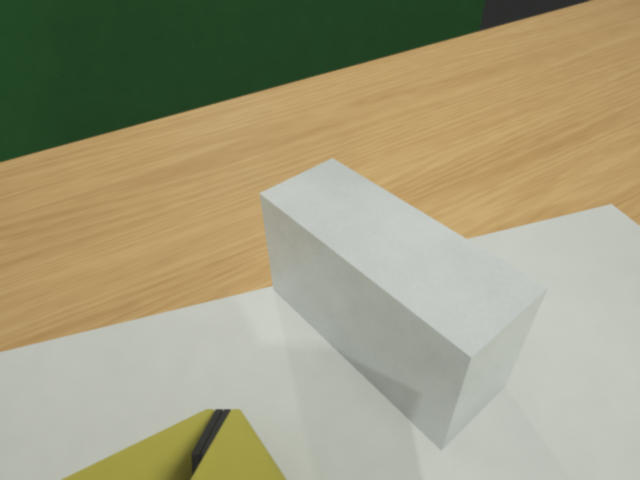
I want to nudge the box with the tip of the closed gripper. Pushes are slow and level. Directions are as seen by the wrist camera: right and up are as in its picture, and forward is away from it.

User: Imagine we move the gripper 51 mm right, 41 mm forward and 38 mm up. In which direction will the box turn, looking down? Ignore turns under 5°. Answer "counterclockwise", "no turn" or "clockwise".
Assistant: clockwise
